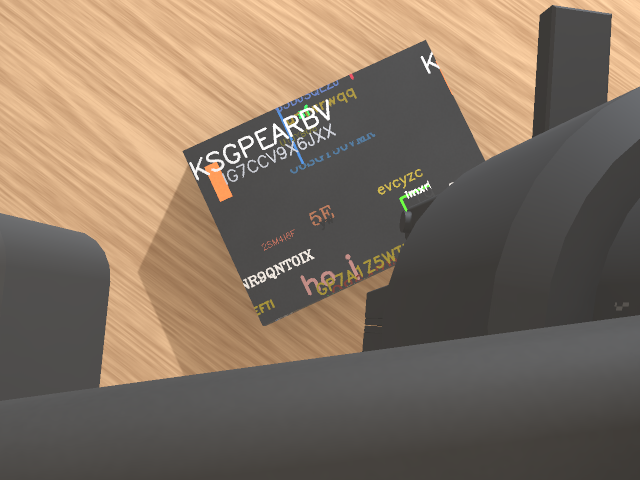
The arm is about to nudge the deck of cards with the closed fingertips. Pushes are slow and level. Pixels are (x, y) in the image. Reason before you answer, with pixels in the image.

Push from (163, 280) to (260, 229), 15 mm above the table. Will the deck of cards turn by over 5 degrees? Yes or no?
Center of mass: (344, 184)
Looking along the push, its line passes 1 mm right of the center of mass.
That leaves almost no lever to turn it.
Answer: No
